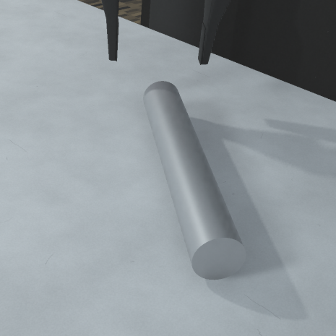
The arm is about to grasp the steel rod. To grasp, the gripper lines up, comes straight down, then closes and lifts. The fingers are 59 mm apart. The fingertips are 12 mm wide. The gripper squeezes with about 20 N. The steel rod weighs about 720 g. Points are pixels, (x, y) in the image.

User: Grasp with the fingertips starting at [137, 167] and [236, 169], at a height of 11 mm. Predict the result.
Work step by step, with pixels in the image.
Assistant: Way in: clear.
The fingers overlap it by 15 mm from their tips.
Width at the pads: 27 mm
Once gripped, the pads press on it head-on.
Weight: about 720 g
Center of mass: [184, 161], 4 mm horizontally from the middle of where it's gripped
The pads can hold that.
Answer: It's held firmly, and lifts cleanly.
